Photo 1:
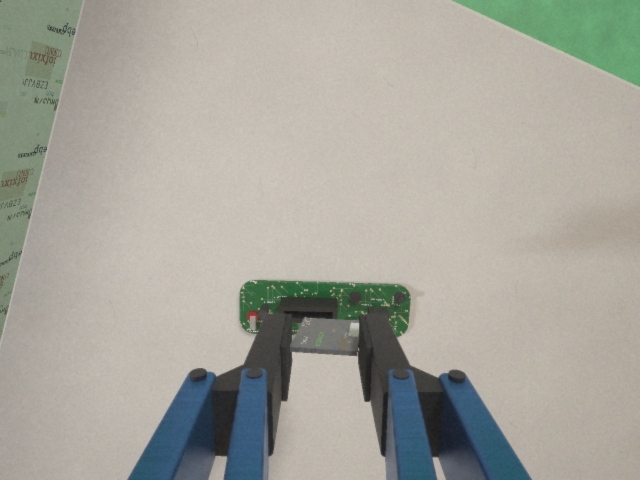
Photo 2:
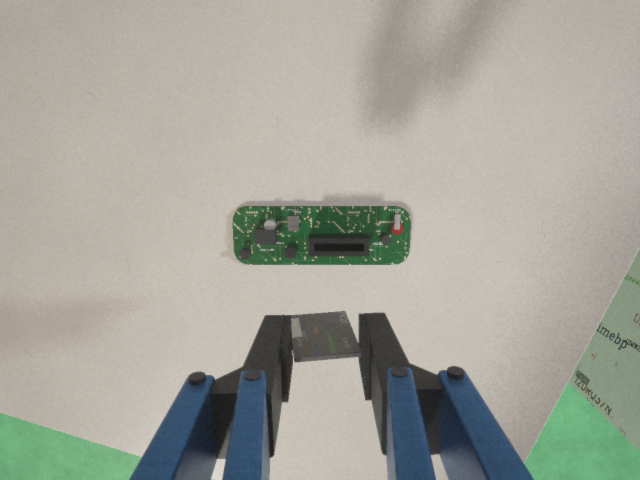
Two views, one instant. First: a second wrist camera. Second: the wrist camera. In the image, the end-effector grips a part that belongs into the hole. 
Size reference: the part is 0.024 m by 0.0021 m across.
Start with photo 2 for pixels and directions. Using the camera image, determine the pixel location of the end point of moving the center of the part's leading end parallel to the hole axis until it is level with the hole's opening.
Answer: [317, 281]
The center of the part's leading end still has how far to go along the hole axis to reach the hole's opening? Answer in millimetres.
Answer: 46.1 mm
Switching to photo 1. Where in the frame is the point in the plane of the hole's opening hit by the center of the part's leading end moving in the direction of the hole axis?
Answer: [330, 283]
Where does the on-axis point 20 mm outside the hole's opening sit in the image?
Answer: [307, 332]
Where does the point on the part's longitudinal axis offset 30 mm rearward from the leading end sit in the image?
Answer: [323, 349]
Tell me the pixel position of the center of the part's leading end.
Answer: [332, 321]
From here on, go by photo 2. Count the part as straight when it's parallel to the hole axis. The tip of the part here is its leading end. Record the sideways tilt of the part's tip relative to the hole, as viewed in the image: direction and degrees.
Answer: Left, 7°
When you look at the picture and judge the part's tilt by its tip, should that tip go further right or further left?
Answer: The tip should go further right.
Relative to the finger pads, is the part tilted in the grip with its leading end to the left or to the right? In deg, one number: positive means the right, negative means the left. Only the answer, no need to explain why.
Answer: -7
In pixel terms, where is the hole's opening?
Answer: [339, 247]
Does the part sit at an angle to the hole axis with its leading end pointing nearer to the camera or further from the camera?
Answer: nearer
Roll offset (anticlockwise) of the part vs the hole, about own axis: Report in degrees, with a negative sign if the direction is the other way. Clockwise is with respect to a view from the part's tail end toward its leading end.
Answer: 1
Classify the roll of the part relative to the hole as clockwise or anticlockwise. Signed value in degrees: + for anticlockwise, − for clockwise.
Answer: 1
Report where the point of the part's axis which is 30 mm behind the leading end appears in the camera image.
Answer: [327, 354]
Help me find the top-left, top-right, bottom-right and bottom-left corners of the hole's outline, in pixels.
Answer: [313, 243], [364, 243], [364, 251], [313, 251]
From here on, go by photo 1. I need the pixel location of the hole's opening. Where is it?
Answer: [308, 315]
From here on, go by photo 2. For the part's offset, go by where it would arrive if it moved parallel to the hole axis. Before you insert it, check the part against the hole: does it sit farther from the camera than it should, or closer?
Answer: Farther
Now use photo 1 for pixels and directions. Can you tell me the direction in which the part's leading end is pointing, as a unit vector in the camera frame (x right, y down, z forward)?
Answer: [0.13, -0.15, 0.98]
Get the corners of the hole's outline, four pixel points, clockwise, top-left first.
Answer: [284, 310], [332, 312], [332, 319], [283, 318]
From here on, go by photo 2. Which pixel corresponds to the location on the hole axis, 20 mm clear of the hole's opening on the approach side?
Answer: [340, 257]
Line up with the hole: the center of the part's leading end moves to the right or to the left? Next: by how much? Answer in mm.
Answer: right, 12.2 mm
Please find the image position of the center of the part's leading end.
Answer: [317, 315]
